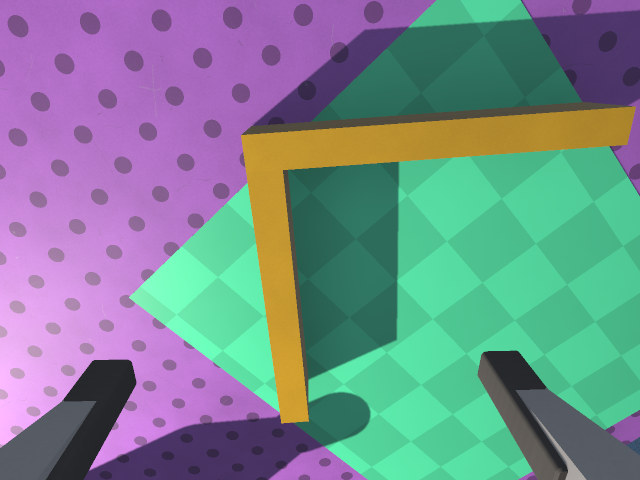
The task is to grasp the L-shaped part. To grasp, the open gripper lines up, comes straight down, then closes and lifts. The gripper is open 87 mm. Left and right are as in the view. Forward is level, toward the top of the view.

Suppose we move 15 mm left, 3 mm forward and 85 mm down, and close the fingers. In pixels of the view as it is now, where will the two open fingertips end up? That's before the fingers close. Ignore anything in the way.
(175, 235) and (369, 232)

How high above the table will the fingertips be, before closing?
37 mm

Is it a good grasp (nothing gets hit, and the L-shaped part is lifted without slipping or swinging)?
No
